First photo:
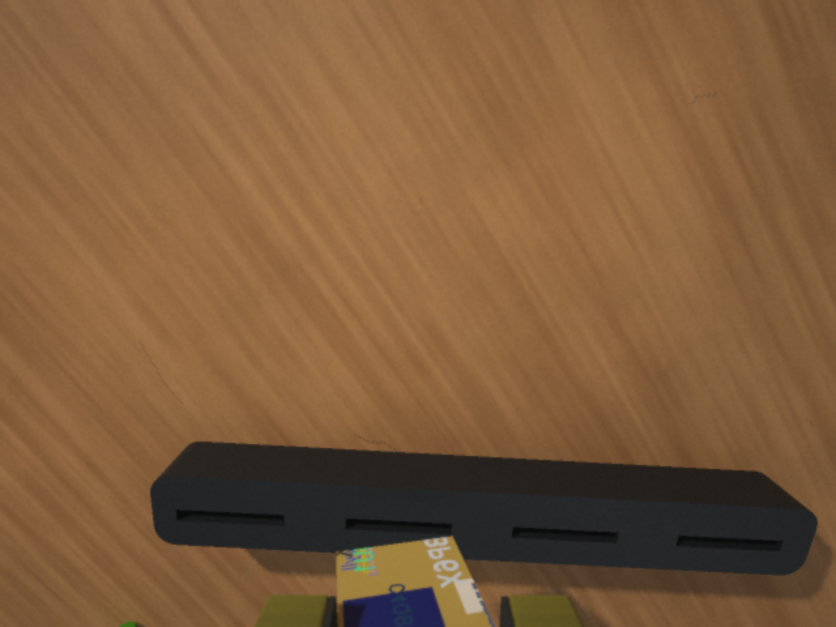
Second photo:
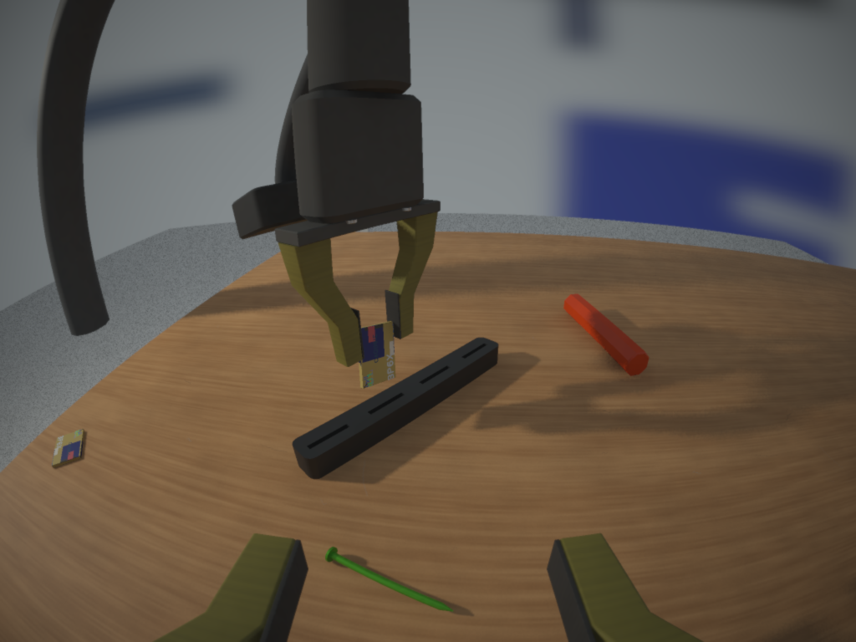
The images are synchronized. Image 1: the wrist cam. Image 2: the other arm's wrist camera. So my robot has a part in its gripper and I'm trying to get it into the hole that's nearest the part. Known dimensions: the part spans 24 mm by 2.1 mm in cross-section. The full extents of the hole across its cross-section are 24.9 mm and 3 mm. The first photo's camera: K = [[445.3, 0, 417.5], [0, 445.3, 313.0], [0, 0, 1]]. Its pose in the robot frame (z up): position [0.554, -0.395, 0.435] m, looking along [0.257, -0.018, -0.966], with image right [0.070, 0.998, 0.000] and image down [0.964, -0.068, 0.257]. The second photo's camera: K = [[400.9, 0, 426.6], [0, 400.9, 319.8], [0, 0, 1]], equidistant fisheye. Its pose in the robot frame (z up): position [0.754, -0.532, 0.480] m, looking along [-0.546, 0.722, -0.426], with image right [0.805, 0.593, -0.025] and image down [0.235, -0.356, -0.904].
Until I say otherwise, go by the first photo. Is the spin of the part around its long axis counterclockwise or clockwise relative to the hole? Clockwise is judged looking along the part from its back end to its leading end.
counterclockwise

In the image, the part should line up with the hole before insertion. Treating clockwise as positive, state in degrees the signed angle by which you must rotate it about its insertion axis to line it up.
+3.5°

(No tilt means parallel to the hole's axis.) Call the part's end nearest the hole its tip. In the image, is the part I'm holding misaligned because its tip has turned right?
No

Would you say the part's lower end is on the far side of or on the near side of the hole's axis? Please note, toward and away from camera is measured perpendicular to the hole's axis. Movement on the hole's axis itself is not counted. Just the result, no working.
near side

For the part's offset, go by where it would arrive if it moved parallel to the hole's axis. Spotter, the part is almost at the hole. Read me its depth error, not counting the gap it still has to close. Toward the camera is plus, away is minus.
+4.7 mm

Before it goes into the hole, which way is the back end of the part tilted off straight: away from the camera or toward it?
The back end is tilted 10.6° toward the camera.

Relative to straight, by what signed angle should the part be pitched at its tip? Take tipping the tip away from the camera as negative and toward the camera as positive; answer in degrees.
+10.6°
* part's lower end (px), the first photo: (395, 548)
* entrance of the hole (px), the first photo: (398, 526)
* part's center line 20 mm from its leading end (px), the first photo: (413, 622)
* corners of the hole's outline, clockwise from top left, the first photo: (345, 518), (452, 523), (451, 534), (345, 529)
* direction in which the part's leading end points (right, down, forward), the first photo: [-0.20, -0.09, 0.98]
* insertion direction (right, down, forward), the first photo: [0.00, -0.26, 0.97]
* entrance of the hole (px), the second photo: (386, 403)
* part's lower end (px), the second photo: (378, 382)
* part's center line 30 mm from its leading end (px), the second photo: (375, 328)
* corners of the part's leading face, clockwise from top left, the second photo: (360, 388), (393, 376), (395, 377), (363, 388)
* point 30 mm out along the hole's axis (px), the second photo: (382, 356)
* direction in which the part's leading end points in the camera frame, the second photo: [0.03, 0.98, 0.18]
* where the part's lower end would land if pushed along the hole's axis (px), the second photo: (380, 399)
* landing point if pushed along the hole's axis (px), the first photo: (398, 509)
